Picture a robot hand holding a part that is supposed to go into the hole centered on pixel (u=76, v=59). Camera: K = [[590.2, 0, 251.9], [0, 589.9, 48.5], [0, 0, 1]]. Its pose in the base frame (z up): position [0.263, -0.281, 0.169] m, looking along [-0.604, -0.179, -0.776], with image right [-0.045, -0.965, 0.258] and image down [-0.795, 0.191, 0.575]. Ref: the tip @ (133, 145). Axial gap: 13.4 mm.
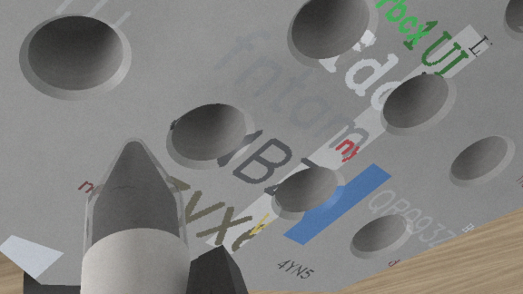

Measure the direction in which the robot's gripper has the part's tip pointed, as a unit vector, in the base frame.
[-0.01, -0.08, -1.00]
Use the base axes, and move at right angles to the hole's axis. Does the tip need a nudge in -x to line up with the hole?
No
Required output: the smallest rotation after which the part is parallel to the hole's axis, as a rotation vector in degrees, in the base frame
[5, -1, 0]
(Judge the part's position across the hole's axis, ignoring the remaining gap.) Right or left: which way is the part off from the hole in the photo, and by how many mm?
Right, 10 mm
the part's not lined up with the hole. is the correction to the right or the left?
to the left
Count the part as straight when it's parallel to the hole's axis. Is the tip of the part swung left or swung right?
It's swung right.
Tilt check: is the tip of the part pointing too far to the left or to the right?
right
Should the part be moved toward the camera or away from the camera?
toward the camera
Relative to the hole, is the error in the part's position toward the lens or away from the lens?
Away from the lens
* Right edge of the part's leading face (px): (144, 144)
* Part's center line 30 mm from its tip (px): (137, 270)
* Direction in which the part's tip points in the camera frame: [-0.18, -0.58, 0.80]
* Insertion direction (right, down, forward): [-0.26, -0.58, 0.78]
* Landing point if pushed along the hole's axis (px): (127, 104)
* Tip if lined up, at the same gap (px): (78, 100)
